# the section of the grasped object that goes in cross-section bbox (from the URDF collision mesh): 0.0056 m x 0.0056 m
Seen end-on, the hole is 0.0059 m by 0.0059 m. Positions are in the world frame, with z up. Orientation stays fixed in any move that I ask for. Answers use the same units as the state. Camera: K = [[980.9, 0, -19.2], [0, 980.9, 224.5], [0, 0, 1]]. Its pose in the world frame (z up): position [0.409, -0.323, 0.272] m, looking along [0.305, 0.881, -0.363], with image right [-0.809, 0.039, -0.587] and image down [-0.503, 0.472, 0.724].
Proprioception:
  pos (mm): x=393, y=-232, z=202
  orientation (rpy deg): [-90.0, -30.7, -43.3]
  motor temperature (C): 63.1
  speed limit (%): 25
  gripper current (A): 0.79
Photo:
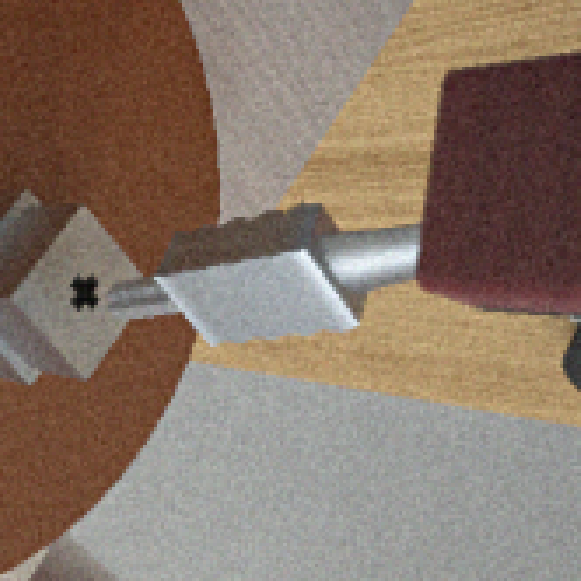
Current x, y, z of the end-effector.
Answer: x=393, y=-232, z=202
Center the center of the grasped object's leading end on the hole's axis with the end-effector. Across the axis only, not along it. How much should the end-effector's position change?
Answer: x=0, y=0, z=-1
